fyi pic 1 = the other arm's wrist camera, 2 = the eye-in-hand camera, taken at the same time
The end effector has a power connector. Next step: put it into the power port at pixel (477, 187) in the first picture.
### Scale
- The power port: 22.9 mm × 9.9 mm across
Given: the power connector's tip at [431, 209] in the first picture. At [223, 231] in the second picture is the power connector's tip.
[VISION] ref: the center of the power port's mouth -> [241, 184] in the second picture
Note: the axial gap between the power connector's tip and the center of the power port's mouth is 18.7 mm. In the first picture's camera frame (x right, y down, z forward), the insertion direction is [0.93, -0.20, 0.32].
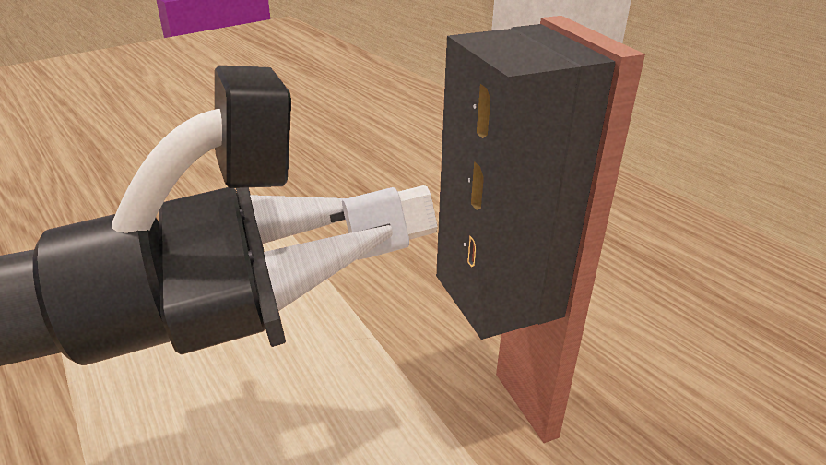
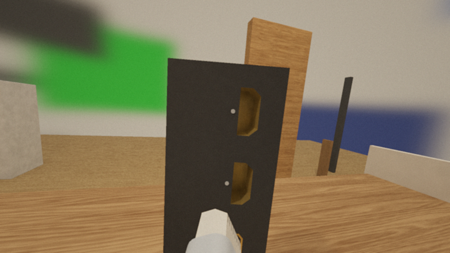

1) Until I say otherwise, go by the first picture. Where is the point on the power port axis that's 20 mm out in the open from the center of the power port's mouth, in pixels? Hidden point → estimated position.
[437, 195]

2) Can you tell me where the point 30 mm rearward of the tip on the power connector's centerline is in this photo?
[370, 224]

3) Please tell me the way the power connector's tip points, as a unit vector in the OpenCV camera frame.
[0.94, -0.25, 0.22]

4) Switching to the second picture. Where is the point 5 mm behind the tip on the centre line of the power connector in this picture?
[222, 241]

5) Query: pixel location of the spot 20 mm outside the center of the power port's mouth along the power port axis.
[248, 206]

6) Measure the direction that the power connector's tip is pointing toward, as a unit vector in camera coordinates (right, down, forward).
[0.06, -0.25, 0.97]

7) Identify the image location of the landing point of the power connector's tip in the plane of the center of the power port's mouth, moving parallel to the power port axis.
[222, 205]

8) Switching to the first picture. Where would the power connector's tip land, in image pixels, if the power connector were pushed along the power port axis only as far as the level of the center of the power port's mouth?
[466, 201]

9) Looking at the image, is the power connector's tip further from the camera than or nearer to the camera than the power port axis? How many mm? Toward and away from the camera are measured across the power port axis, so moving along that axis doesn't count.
further, 14.5 mm

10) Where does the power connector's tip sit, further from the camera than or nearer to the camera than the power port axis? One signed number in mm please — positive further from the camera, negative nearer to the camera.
14.5

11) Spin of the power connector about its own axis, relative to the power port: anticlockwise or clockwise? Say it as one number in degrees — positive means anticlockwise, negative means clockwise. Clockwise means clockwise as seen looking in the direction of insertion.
26

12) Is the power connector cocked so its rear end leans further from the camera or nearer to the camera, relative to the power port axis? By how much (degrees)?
further, 6 degrees

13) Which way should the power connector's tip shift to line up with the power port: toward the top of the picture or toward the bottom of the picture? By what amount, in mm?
up, 5.5 mm

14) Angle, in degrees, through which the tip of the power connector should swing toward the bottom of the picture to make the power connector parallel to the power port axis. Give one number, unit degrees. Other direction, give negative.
3

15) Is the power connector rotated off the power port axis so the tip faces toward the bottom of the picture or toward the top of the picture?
up
